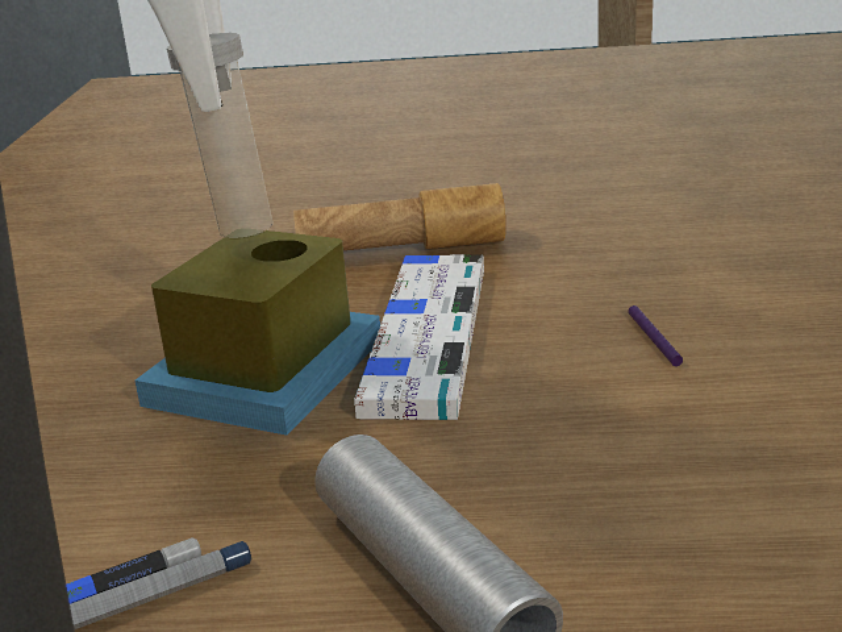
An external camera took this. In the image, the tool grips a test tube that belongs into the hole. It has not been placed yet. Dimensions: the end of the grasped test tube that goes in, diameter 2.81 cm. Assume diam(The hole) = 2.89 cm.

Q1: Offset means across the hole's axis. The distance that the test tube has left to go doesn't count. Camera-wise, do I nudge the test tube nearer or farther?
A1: nearer
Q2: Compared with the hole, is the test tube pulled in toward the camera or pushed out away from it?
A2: Pushed out
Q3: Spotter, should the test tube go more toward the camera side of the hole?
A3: Yes
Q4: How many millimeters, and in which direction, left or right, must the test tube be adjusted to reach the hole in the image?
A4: 15 mm, right
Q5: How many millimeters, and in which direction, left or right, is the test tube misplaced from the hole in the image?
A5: 15 mm, left
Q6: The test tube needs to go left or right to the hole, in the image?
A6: Right
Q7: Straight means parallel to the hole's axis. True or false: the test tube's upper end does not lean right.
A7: true
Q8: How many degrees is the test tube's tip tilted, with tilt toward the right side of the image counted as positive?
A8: 5°
